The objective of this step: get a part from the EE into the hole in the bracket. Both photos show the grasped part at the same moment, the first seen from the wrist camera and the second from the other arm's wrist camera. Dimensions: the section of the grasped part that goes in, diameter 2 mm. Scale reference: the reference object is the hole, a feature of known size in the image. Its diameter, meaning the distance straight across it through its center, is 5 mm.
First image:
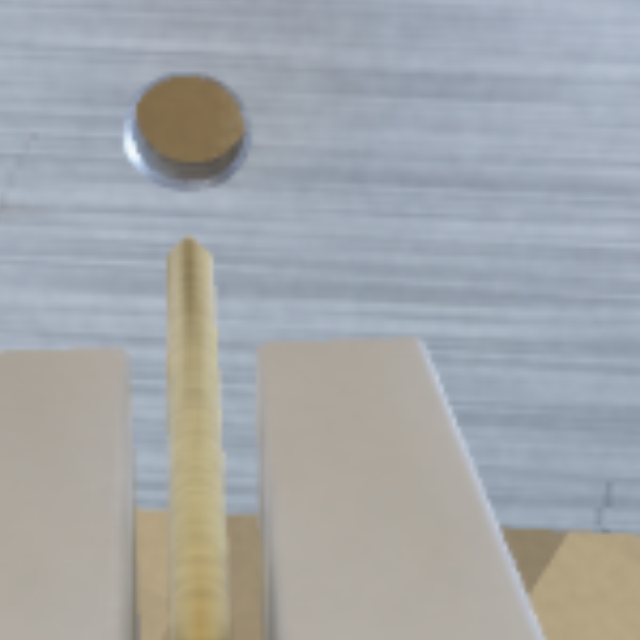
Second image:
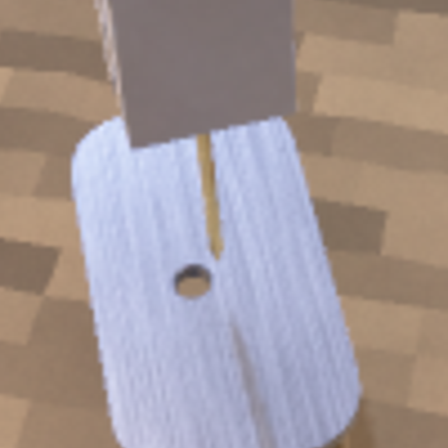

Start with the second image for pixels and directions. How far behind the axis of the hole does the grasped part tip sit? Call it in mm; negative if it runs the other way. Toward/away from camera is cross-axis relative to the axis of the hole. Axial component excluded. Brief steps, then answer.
The second image: tip at (217, 261), hole at (192, 281)
The first image: tip at (188, 237), hole at (187, 132)
Let g be the gap along the axis, d the offset away from the second image's camera, and s the offset to the right in the second image
s ≈ 3.6 mm
In the second image it looks 2.3 mm out along the axis: 0.56 g + 0.83 d - 0.01 s = 2.3
In the first image it looks 1.0 mm across the axis (right is positive): 1.0 d + 0.05 s = 1.0
Solving: g = 3.0 mm, d = 0.8 mm
=> 0.8
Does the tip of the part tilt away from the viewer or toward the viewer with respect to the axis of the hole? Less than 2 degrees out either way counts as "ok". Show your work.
Tip at (217, 261)
20 mm back along its center line: (206, 161)
If it were straight, that would be at (211, 170)
The difference has a component of 10.5 px away from the viewer
At about 6.33 px/mm, that's 10.5 / 6.33 = 1.7 mm
Its back end leans asin(1.7 / 20) = 5° that way, so its tip points toward the viewer
=> Toward
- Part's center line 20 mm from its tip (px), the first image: (195, 445)
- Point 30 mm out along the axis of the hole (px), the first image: (121, 453)
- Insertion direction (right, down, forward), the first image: [0.06, -0.34, 0.94]
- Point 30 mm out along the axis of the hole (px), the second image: (180, 143)
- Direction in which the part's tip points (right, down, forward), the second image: [0.04, 0.74, 0.68]
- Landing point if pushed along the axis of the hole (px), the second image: (218, 274)
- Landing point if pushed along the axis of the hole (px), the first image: (193, 210)
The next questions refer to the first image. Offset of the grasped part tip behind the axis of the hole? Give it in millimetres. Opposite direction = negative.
3.5
